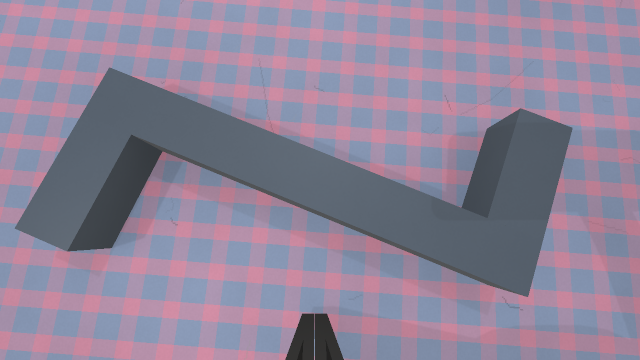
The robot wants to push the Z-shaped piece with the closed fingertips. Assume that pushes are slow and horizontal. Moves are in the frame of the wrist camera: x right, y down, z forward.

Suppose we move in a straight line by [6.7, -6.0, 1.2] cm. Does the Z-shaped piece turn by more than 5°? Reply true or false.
true
